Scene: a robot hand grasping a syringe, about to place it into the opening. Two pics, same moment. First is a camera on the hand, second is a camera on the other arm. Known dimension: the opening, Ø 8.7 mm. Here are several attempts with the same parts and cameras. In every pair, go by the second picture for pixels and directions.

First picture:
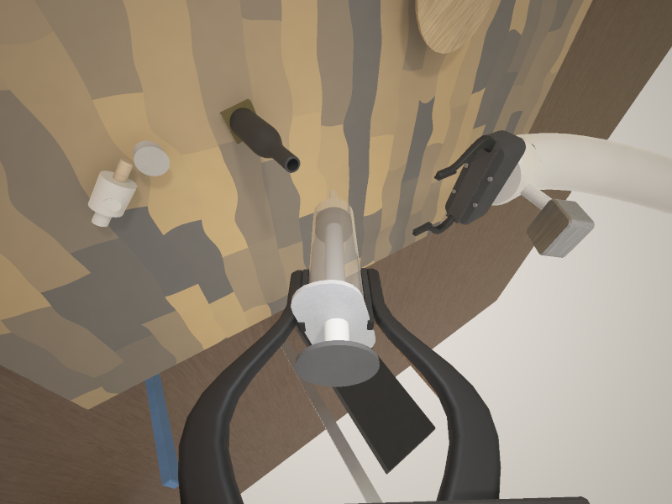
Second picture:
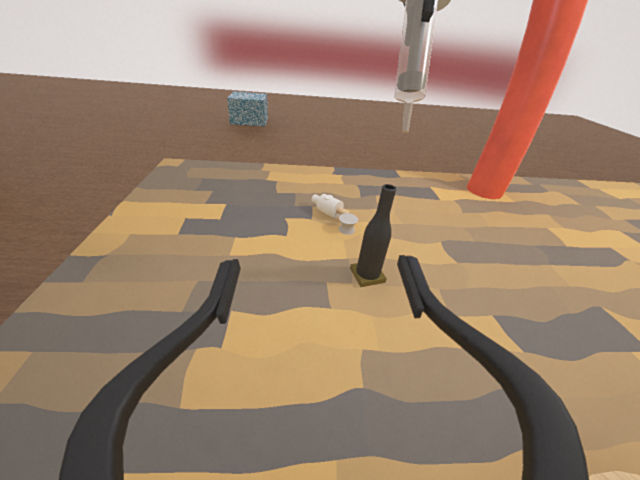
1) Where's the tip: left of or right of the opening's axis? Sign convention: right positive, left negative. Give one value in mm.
1.2
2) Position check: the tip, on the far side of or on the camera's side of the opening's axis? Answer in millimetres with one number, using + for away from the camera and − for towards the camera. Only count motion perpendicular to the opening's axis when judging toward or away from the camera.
-3.3
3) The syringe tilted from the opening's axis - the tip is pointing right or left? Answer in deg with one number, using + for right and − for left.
7

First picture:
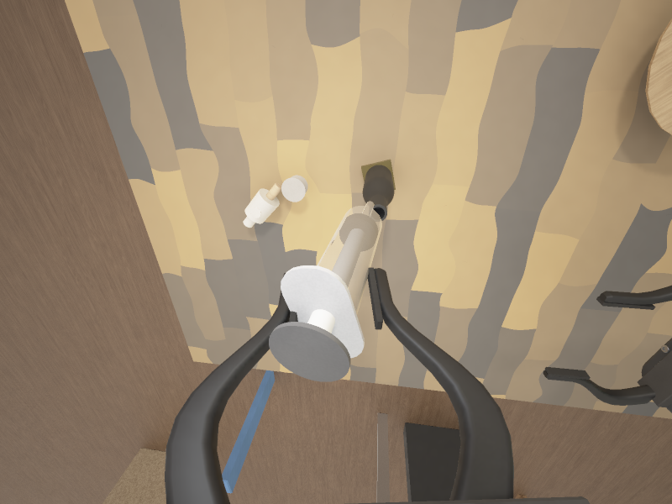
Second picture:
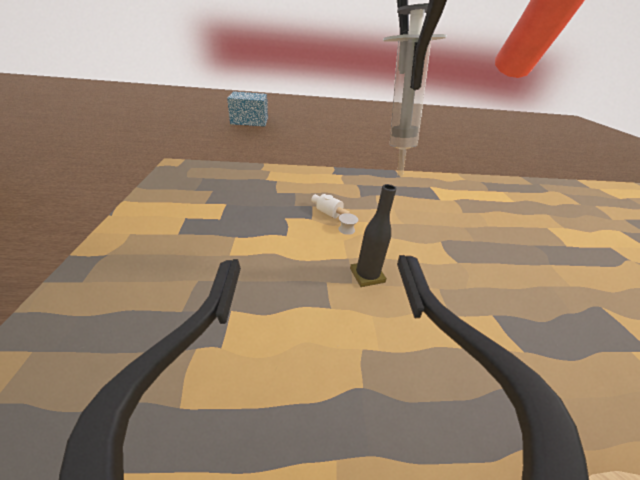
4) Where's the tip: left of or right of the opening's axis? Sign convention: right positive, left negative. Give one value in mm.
5.9
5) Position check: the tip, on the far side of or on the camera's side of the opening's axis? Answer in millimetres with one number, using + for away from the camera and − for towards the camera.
7.8
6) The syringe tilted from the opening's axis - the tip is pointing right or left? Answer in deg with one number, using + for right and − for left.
9

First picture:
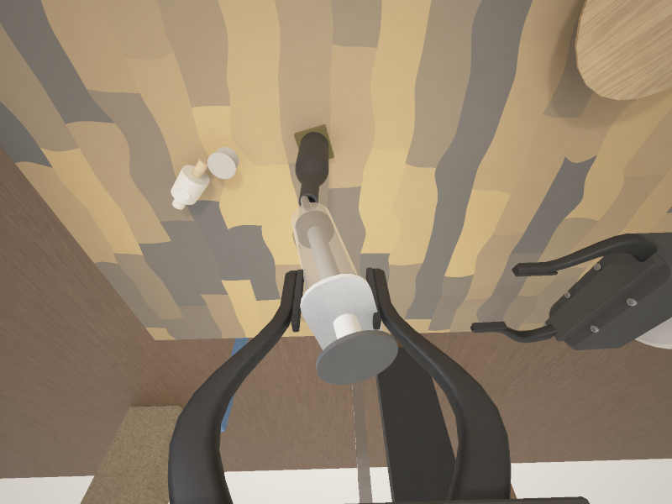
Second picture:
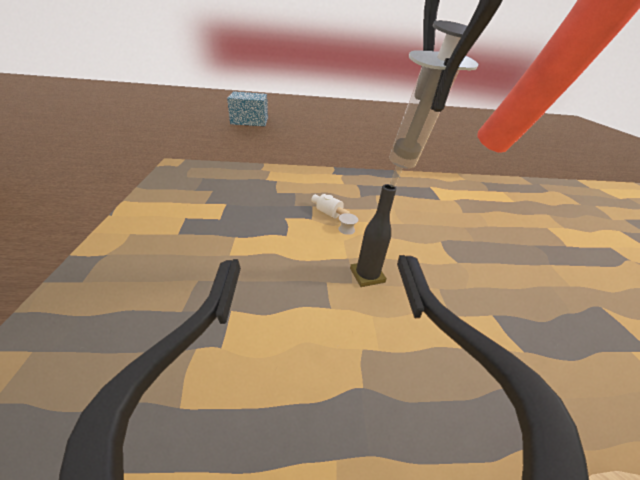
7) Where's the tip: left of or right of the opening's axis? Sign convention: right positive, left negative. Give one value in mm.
1.7
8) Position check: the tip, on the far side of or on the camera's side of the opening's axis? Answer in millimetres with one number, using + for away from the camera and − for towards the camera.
3.0
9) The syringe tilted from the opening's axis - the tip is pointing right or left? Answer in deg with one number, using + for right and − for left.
-7

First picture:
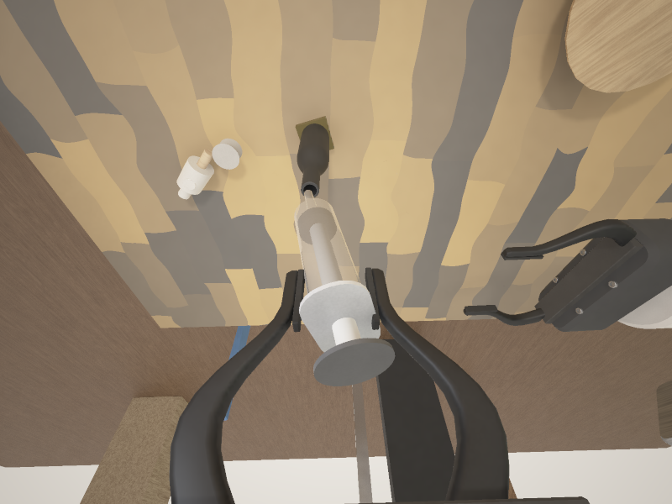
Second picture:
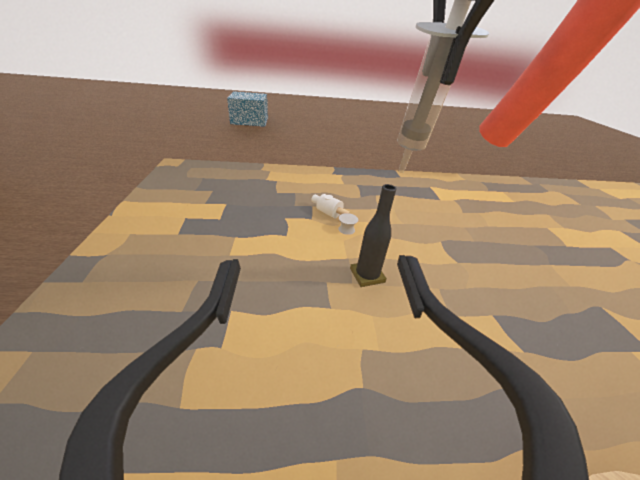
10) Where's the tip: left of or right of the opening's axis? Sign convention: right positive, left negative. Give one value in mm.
5.7
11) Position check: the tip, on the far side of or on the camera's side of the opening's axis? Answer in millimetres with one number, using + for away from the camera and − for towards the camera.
2.2
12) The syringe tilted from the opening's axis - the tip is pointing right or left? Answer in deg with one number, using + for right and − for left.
-4

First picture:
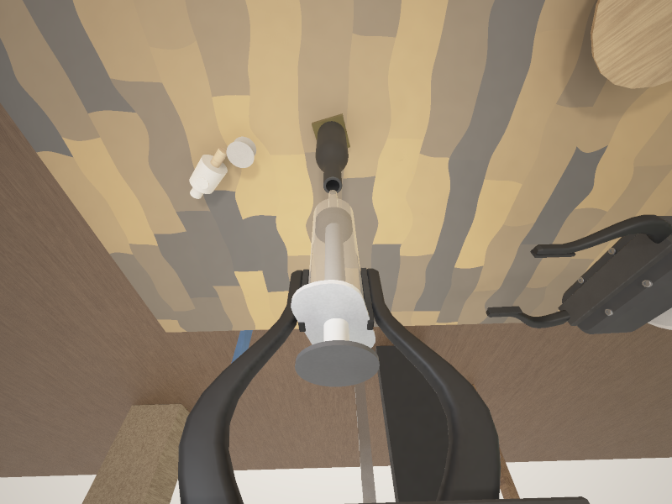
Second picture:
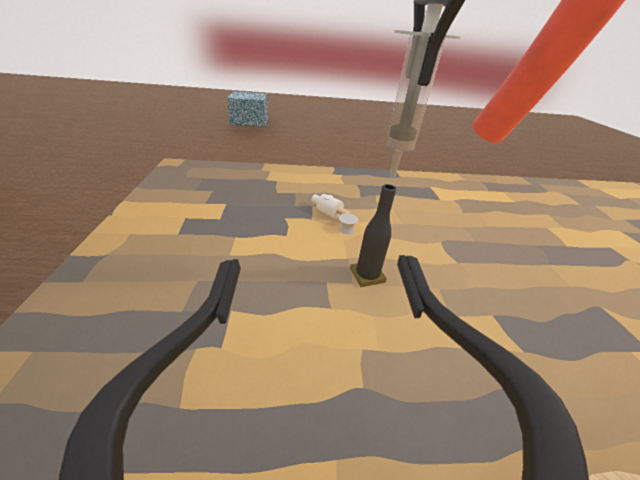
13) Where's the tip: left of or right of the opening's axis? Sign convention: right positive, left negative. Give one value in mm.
0.0
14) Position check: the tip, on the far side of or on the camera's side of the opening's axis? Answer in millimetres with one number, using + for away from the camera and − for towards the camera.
0.0
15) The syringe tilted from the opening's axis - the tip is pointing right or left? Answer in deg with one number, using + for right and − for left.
0
